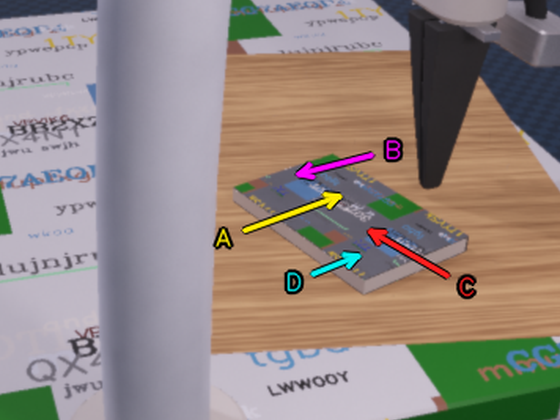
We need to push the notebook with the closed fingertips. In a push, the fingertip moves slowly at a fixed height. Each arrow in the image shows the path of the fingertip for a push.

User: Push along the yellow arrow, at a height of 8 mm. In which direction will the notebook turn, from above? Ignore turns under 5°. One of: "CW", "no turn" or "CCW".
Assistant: CW
